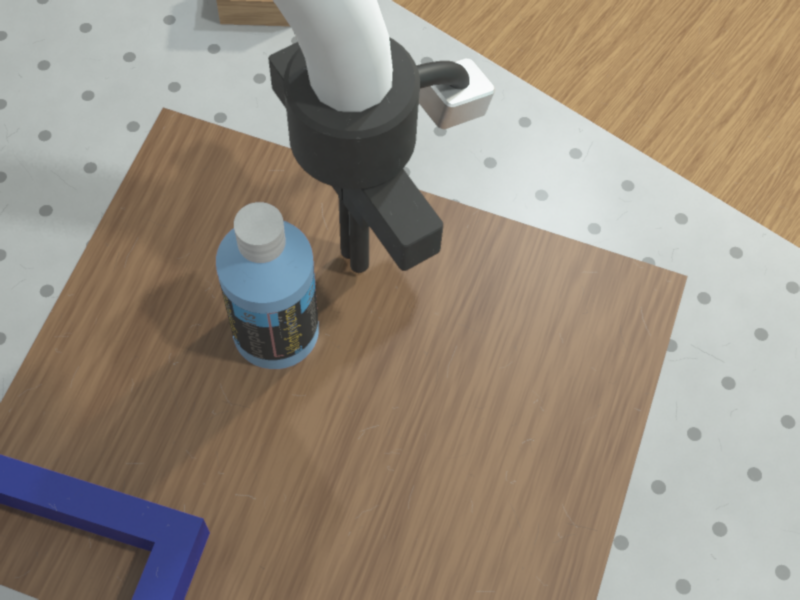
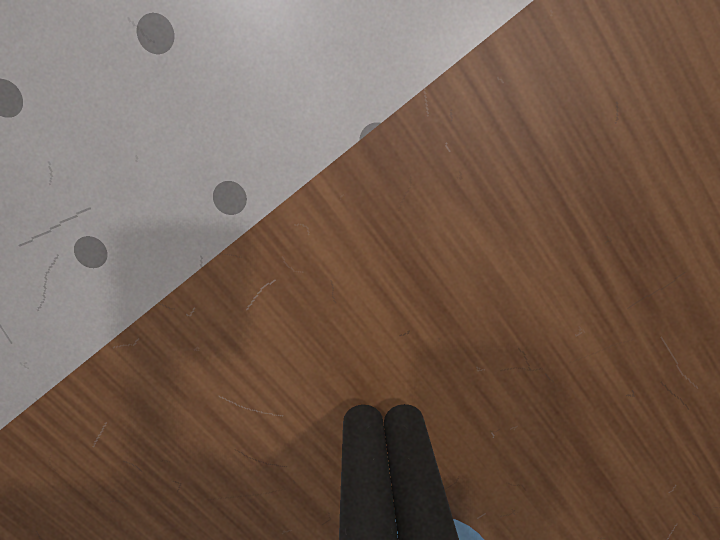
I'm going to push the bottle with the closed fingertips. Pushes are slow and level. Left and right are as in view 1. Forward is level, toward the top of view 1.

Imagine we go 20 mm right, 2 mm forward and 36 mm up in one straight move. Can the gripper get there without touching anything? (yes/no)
yes
